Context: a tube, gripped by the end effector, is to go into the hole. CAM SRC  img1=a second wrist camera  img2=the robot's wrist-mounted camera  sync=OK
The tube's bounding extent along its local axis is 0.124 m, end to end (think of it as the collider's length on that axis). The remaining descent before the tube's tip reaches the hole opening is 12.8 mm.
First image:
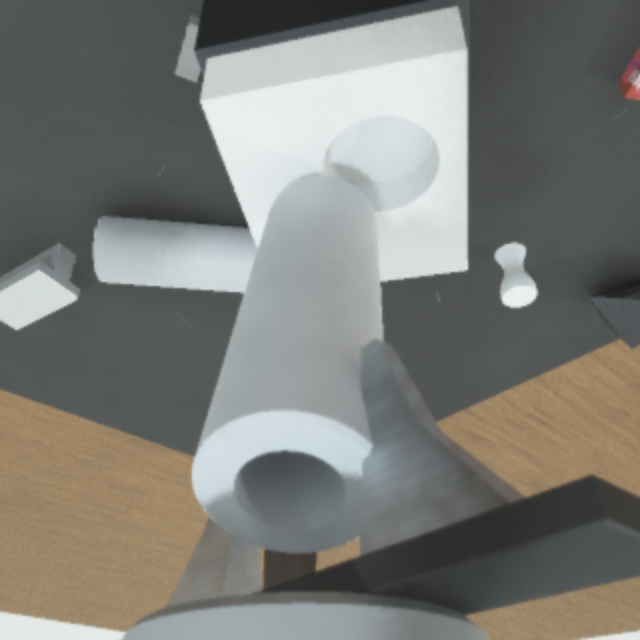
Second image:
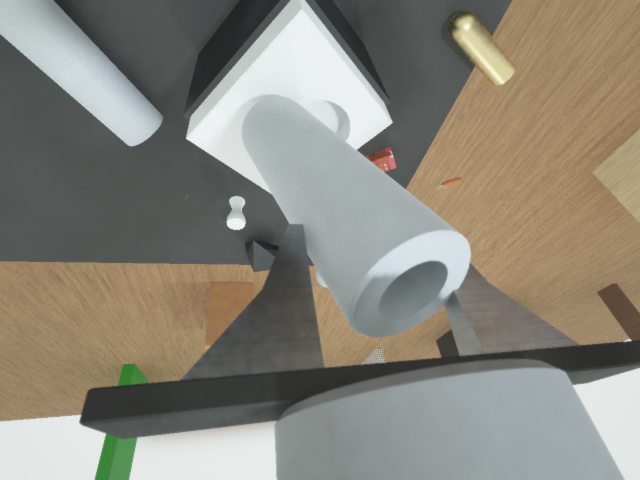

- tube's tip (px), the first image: (321, 230)
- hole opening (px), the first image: (380, 167)
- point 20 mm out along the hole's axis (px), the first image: (383, 208)
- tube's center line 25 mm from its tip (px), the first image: (317, 262)
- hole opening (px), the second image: (318, 131)
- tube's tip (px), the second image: (277, 133)
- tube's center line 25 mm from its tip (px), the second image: (292, 150)
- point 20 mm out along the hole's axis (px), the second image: (322, 152)
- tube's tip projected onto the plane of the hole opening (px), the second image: (276, 120)
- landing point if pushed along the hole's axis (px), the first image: (321, 205)

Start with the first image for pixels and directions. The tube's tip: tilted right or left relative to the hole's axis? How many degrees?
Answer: 1 degree right

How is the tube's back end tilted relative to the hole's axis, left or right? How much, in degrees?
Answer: 1 degree left

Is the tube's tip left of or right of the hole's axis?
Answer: left

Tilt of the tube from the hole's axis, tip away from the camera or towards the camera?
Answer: away

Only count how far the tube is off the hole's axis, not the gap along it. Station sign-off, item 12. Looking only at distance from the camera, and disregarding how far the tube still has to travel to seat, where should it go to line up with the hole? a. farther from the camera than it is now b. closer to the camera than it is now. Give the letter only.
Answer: b

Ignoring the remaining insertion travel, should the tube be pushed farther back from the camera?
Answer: No.

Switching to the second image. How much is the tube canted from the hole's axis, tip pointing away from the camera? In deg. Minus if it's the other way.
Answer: +12

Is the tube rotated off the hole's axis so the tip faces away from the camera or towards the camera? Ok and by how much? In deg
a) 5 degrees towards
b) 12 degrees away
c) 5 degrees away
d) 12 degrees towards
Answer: b
